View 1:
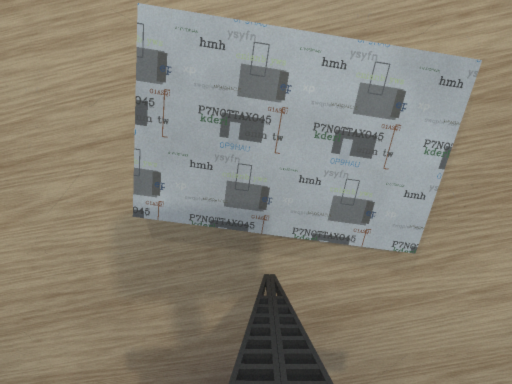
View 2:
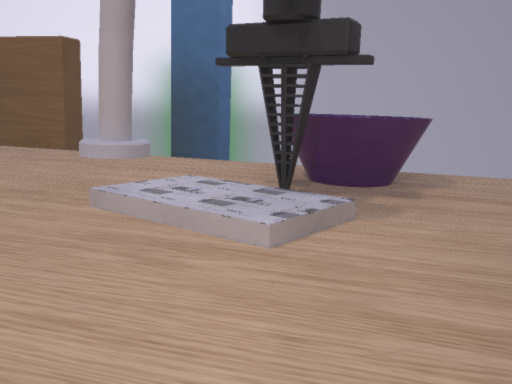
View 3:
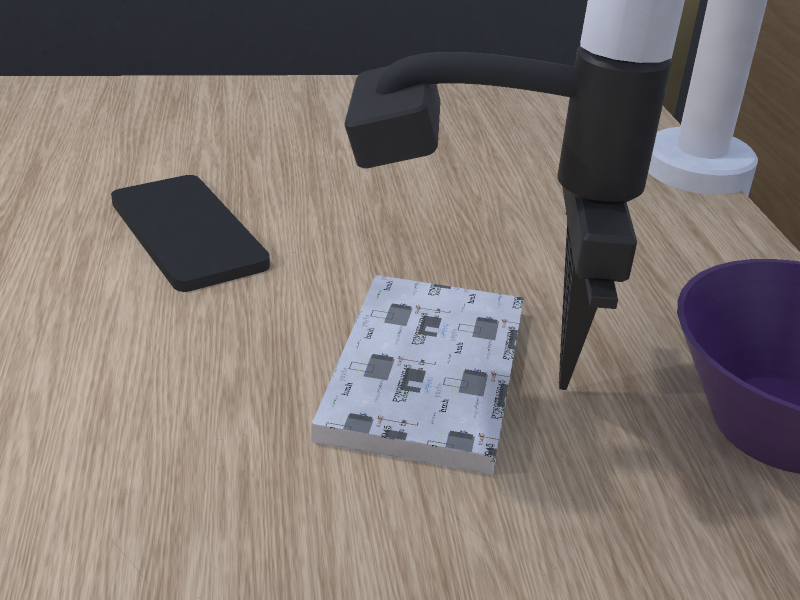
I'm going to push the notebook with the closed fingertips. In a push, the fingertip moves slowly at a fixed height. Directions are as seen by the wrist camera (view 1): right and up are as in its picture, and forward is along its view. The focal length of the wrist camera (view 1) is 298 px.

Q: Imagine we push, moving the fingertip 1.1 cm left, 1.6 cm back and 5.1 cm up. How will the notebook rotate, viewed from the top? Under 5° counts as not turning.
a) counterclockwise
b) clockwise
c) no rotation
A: b

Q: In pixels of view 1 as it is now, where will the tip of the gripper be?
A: [249, 187]

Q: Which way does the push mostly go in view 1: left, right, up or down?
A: up
